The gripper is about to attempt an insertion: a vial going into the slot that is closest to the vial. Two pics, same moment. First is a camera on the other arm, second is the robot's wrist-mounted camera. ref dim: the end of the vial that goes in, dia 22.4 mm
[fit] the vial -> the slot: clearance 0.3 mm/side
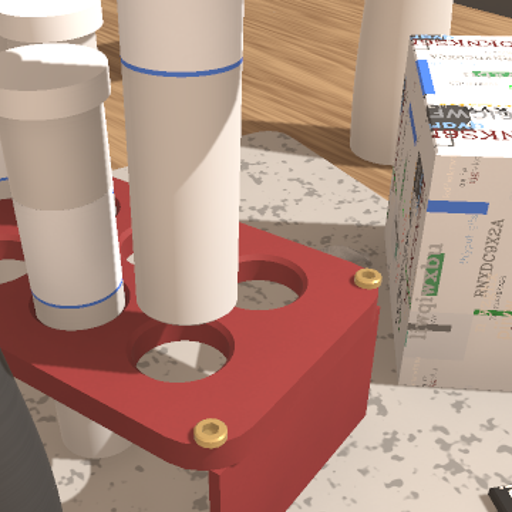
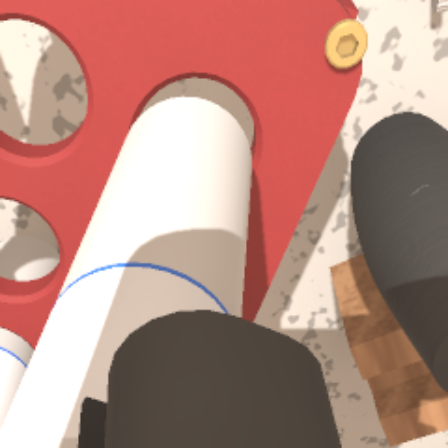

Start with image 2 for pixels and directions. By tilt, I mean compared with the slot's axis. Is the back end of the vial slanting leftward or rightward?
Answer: It slants leftward.
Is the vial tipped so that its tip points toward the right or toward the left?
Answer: Its tip points toward the right.
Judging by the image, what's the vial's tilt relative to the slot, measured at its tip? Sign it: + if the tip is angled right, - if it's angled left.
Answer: 4°
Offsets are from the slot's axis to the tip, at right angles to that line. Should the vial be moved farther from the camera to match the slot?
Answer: Yes
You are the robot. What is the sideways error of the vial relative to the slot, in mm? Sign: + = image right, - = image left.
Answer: -1.2 mm
